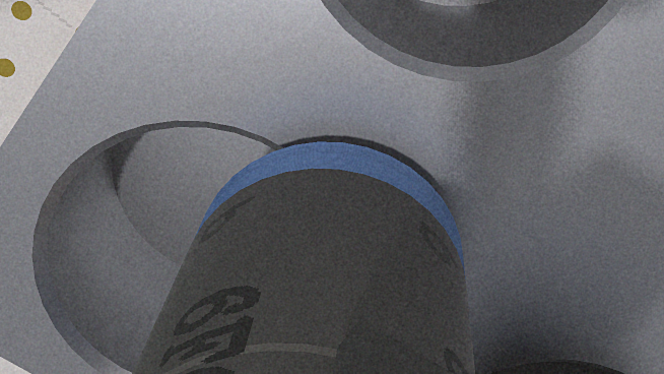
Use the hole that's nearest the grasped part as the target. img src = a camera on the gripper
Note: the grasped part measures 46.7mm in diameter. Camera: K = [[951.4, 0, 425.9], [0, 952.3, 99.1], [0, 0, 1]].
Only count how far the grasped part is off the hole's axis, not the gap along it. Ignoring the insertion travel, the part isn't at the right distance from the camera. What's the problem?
It's too close to the camera.

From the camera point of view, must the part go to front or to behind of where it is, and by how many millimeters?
To behind, 11 mm

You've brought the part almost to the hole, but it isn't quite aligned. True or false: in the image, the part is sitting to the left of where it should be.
False
